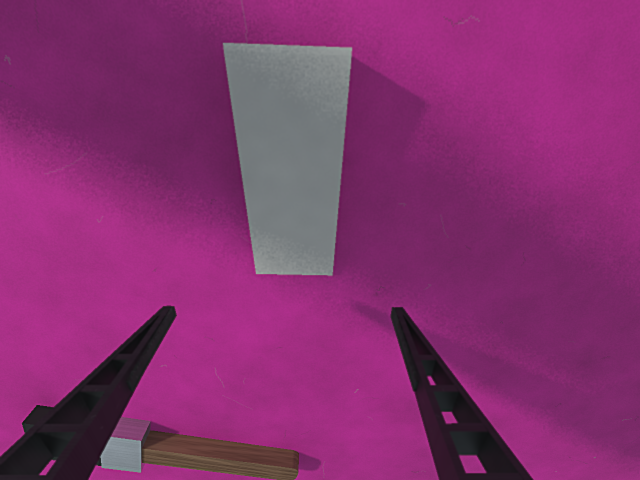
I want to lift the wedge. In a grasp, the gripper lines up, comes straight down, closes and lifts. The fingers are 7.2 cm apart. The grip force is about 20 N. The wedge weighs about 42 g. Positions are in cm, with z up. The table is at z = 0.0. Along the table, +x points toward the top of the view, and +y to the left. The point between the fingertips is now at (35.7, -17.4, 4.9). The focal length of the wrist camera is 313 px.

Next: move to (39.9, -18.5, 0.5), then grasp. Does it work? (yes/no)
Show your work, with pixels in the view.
Open fingertips: (224, 151) and (406, 154)
Their height above the table: 0.5 cm
Way in: clear.
The fingers overlap it by 1.2 cm from their tips.
Width at the pads: 3.6 cm
Once gripped, the pads press on it head-on.
Weight: about 42 g
Center of mass: (292, 154), 0.0 cm horizontally from the middle of where it's gripped
The pads can hold that.
Answer: yes

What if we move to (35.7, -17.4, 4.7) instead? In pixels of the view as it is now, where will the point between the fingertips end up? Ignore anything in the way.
(284, 307)

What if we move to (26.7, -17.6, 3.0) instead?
(299, 420)

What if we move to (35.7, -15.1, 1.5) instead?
(236, 259)

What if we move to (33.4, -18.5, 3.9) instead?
(316, 337)
